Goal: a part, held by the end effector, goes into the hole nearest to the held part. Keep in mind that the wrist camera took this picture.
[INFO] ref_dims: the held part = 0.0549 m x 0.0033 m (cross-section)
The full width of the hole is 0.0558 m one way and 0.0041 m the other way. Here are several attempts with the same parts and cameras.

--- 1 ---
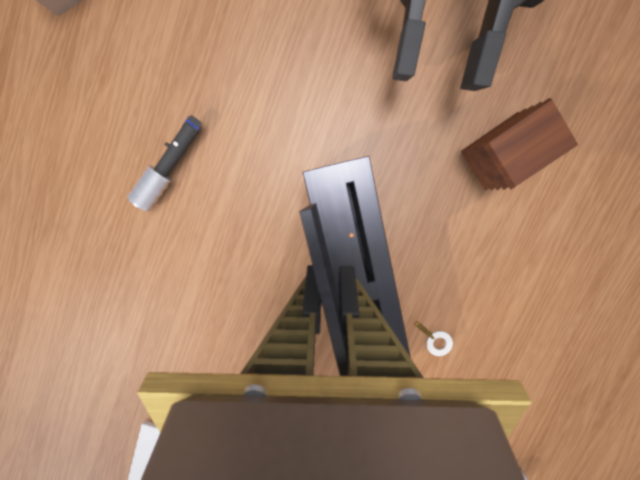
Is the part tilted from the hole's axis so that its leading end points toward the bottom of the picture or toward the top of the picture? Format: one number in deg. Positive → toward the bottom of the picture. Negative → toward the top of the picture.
0

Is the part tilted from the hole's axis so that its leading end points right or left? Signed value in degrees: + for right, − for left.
0
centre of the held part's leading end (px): [325, 255]
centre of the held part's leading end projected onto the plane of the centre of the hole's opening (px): [325, 252]
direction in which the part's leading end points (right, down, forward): [0.01, -0.13, 0.99]

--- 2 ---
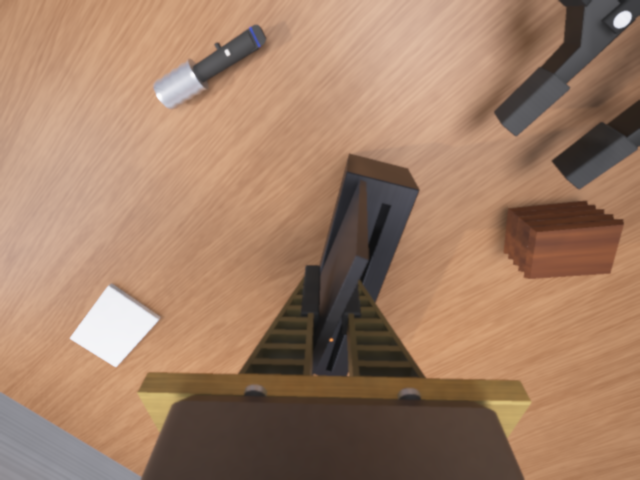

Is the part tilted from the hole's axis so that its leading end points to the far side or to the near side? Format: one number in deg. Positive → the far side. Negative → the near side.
3

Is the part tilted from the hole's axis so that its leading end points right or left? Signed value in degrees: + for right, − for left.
1
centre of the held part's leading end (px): [342, 230]
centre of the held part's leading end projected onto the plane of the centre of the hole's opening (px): [342, 227]
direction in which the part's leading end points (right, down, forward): [0.12, -0.40, 0.91]

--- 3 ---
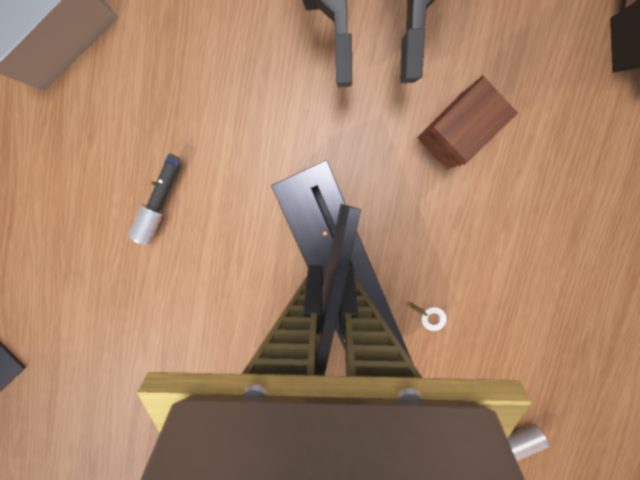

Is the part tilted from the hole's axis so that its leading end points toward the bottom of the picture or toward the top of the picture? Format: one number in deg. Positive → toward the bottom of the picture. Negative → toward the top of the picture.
0

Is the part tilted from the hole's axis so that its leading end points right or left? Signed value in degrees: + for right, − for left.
0
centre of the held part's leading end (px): [332, 256]
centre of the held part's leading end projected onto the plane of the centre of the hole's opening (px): [332, 248]
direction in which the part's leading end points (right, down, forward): [0.03, -0.12, 0.99]

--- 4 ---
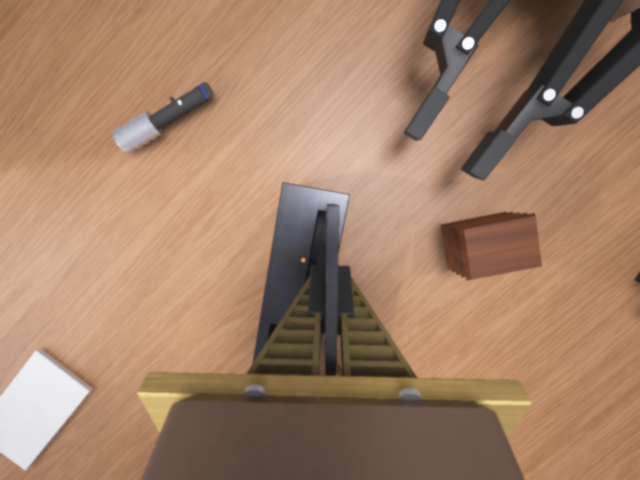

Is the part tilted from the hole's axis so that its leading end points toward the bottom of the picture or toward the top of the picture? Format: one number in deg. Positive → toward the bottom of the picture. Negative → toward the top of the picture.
0

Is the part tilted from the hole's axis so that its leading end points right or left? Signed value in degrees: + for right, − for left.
0
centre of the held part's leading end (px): [329, 256]
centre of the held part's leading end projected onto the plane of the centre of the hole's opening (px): [329, 254]
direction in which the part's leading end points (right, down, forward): [0.02, -0.12, 0.99]

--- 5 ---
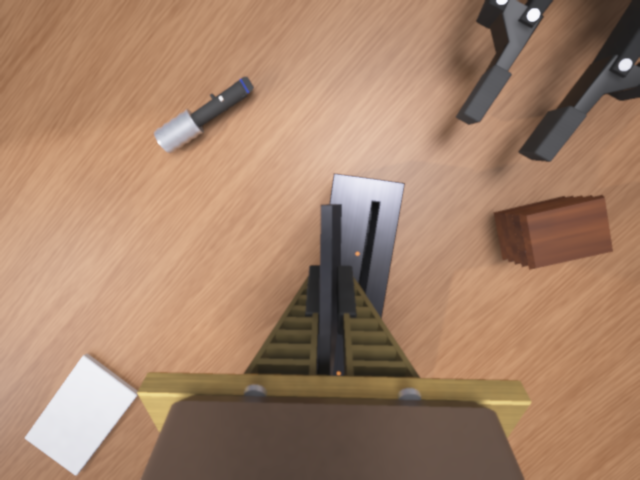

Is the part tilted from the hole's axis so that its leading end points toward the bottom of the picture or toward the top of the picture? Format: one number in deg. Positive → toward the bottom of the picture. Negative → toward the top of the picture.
0

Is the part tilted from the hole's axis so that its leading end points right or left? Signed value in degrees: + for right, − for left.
2
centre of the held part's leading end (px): [337, 256]
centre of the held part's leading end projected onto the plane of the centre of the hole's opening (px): [337, 256]
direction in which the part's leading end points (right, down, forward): [0.10, -0.11, 0.99]

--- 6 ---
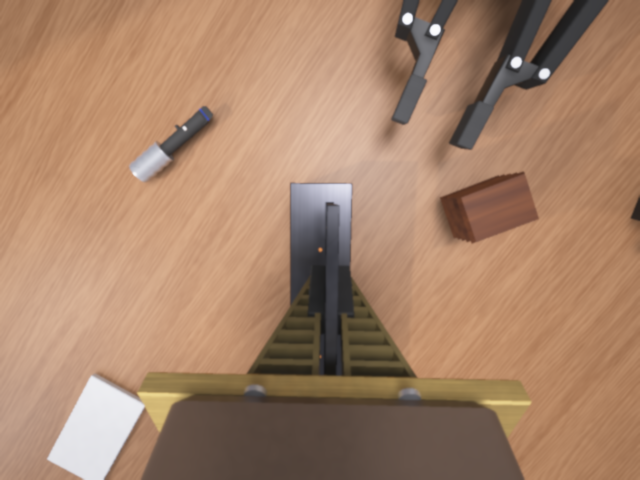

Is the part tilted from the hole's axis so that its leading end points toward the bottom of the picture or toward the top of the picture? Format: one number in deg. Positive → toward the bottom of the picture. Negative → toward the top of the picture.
0

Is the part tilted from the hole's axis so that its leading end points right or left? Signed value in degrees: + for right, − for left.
0
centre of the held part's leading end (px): [329, 256]
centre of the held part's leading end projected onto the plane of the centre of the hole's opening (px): [329, 249]
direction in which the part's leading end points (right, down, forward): [0.02, -0.12, 0.99]

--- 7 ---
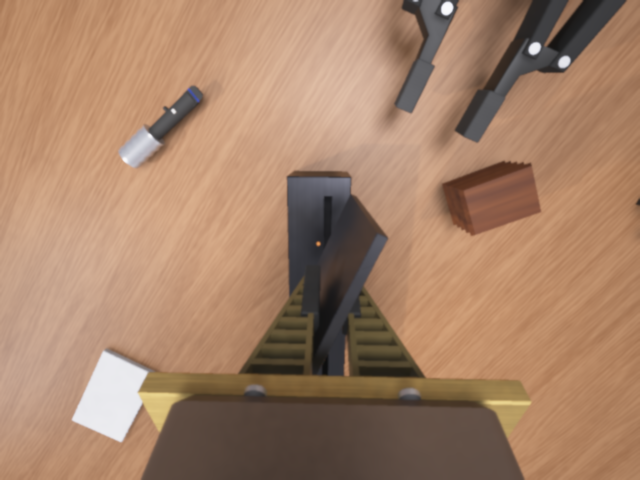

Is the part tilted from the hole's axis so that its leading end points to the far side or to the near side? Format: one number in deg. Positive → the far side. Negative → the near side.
1

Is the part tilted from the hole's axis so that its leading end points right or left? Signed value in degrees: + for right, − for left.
-1
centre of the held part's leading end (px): [330, 243]
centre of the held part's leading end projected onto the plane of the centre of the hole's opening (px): [330, 232]
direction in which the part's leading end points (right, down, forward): [0.01, -0.26, 0.96]

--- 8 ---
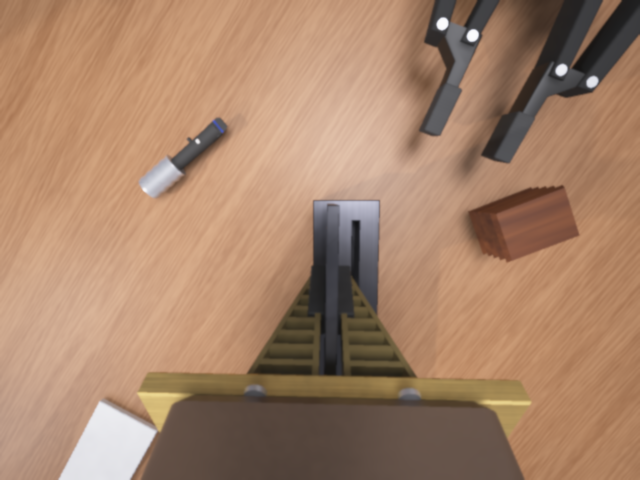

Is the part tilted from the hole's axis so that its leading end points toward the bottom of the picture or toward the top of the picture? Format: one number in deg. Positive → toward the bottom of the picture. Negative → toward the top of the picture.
0

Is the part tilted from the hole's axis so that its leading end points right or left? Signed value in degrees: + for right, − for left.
0
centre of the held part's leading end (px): [329, 256]
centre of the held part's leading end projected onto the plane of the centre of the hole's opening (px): [329, 253]
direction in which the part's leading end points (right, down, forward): [0.02, -0.12, 0.99]
